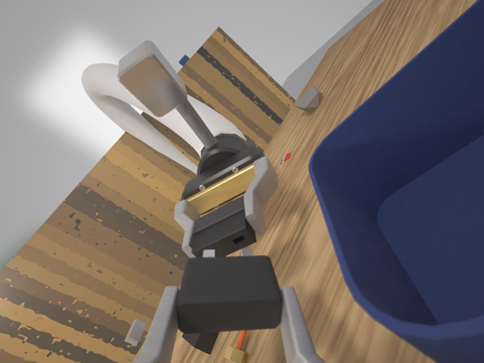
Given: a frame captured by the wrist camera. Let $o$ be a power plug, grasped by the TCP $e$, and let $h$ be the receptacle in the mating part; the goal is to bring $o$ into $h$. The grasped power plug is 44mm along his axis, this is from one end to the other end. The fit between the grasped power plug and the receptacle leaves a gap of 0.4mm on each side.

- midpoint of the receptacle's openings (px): [223, 247]
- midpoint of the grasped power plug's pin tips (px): [228, 251]
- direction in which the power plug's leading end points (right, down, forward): [-0.08, -0.30, 0.95]
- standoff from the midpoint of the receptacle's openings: 5 mm
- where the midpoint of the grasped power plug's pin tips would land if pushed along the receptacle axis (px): [228, 245]
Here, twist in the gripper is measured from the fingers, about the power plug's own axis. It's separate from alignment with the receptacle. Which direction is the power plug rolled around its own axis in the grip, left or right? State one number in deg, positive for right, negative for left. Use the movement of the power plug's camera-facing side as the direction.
0
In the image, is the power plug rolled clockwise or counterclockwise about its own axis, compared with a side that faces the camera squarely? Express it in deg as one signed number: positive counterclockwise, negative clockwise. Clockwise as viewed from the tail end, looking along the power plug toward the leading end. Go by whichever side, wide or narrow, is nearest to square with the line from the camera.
-2
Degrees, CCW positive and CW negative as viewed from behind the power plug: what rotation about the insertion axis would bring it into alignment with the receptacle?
32°
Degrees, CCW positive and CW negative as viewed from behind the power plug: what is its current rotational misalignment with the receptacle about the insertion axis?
-32°
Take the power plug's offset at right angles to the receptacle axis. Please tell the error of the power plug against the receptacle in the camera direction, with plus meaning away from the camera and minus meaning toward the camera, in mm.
-2 mm
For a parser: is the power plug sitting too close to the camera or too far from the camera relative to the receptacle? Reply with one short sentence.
It is too close to the camera.
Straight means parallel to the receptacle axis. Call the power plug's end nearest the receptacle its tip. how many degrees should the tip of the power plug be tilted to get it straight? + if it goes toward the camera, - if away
+10°
